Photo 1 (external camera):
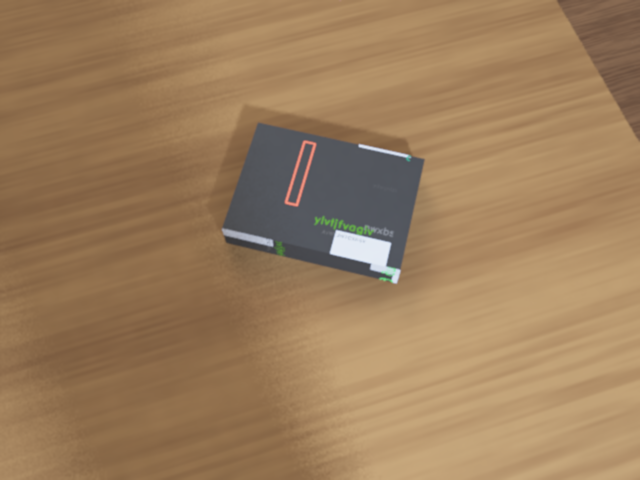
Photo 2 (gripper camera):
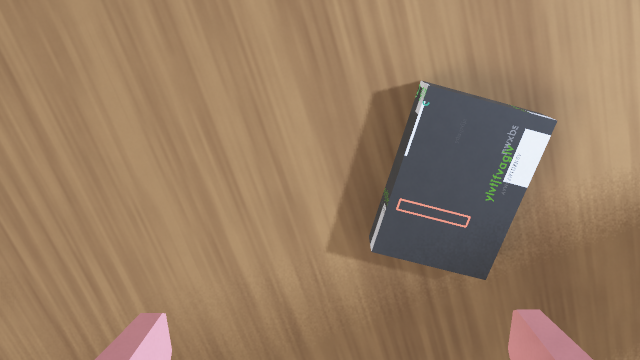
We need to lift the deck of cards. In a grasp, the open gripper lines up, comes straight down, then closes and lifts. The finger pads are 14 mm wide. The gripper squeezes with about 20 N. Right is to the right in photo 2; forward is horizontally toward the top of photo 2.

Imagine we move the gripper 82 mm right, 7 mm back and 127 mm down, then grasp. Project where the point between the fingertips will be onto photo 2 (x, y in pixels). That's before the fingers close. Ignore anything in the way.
(491, 184)

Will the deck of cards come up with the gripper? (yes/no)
no
